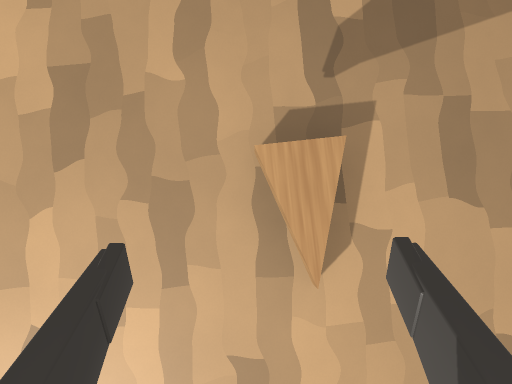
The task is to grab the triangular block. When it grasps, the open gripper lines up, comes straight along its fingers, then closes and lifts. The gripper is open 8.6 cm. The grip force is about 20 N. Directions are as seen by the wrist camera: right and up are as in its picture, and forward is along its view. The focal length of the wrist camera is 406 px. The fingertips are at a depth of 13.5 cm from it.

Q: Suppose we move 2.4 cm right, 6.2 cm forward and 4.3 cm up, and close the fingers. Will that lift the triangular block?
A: No

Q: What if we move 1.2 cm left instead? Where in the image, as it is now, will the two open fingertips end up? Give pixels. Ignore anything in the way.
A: (95, 263) and (354, 258)

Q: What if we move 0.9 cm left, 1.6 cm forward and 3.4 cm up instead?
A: (118, 163) and (349, 158)
